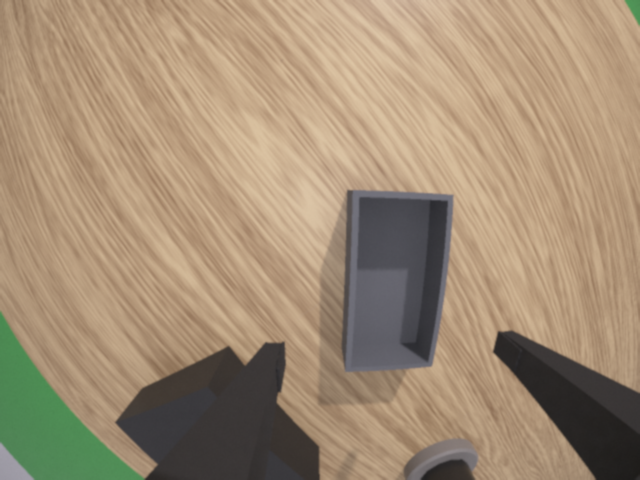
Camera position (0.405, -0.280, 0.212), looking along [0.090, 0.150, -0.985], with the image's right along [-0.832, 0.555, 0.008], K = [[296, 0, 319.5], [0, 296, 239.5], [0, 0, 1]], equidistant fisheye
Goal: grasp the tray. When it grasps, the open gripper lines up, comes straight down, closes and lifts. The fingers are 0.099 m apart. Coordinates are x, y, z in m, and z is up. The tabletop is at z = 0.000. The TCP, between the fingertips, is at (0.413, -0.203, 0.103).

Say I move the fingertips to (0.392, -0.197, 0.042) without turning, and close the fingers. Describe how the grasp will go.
The fingers miss it, and close on air.
